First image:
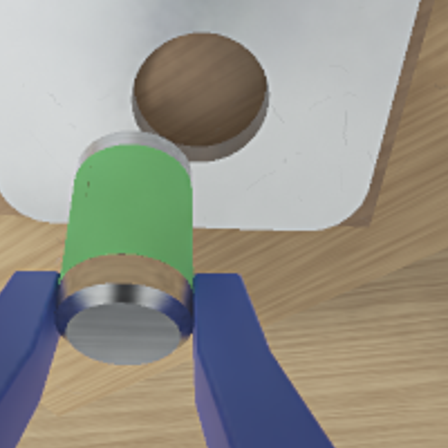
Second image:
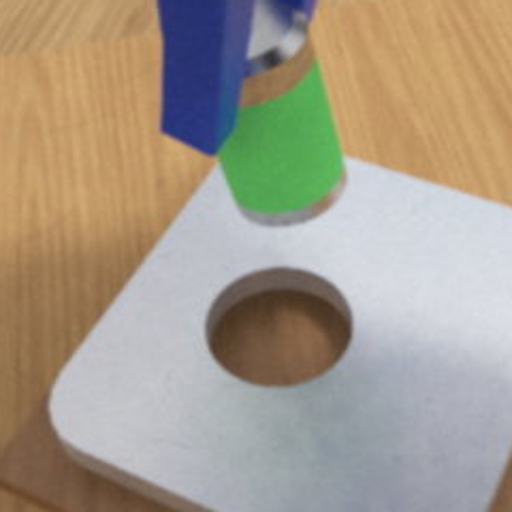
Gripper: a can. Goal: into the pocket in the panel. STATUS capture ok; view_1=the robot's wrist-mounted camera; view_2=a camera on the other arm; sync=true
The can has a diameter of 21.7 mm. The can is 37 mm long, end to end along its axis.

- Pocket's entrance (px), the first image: (199, 102)
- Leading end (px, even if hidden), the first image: (134, 170)
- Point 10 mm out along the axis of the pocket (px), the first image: (199, 124)
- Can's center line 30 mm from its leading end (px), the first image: (125, 297)
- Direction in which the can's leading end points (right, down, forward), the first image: [0.03, -0.81, 0.59]
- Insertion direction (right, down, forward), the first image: [0.05, -0.68, 0.73]
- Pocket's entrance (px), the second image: (278, 324)
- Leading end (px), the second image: (292, 193)
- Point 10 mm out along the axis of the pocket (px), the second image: (275, 293)
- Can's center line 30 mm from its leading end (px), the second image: (252, 65)
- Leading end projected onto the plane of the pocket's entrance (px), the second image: (298, 278)
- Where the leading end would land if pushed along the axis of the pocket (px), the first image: (143, 107)
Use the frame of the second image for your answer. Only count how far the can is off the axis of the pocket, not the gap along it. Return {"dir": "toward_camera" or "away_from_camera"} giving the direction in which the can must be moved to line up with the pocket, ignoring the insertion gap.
{"dir": "toward_camera"}
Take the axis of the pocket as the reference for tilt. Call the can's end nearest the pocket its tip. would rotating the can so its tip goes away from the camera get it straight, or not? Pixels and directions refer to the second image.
yes
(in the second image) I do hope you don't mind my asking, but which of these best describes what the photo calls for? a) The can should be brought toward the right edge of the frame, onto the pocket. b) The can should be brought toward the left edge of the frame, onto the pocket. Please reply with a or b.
b
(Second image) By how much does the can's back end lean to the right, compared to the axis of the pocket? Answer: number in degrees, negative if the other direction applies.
-10
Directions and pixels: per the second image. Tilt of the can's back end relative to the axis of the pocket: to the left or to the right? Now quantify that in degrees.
Left, 10°
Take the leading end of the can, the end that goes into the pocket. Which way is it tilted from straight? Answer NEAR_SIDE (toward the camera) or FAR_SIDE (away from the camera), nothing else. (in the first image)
NEAR_SIDE
